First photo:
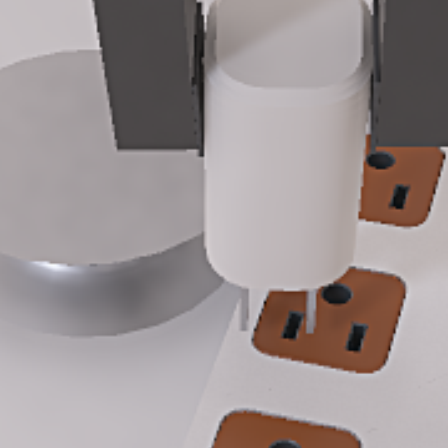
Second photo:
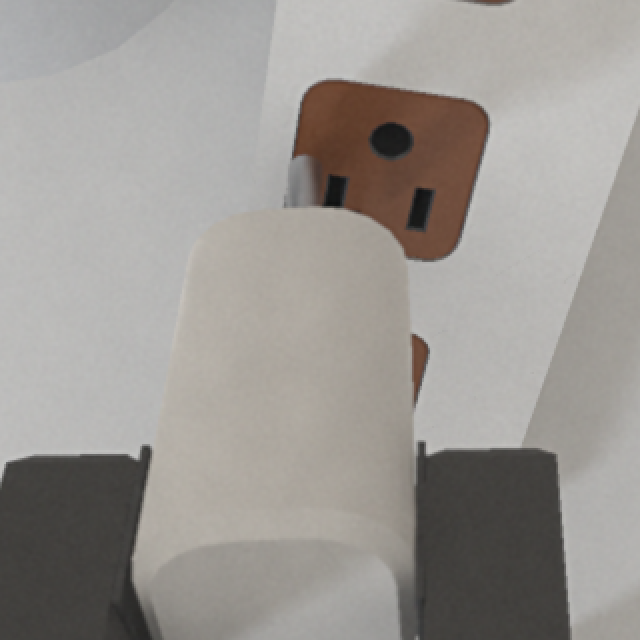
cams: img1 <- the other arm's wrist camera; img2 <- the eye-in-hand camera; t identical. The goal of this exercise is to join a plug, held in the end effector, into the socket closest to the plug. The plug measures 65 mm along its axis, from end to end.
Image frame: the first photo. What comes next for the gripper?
Tilt the plug's back end 4 degrees to the far side, pivoting on its tip. Roll it 13 degrees clockwise, as seen from its back end. Move the plug 10 mm right and 1 mm to the far side. Then guide it straight in.
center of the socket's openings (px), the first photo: (330, 313)
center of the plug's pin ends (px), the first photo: (277, 301)
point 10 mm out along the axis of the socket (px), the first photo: (333, 275)
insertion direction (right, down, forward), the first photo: [0.03, 0.63, 0.77]
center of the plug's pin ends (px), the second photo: (309, 199)
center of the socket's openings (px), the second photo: (384, 175)
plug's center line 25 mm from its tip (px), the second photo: (300, 328)
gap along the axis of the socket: 4 mm
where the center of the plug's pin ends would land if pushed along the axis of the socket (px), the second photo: (311, 184)
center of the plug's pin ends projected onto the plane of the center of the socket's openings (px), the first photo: (276, 315)
